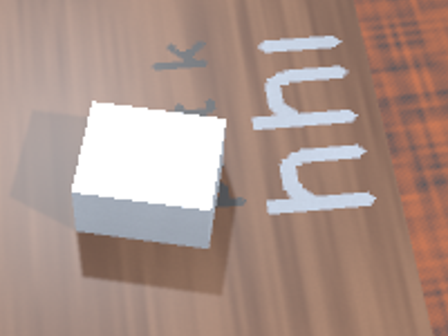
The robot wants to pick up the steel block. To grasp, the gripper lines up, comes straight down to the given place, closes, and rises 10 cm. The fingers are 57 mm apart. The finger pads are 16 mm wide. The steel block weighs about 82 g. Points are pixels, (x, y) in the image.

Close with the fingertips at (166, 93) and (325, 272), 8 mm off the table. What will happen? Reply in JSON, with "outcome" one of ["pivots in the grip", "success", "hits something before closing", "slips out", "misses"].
{"outcome": "slips out"}
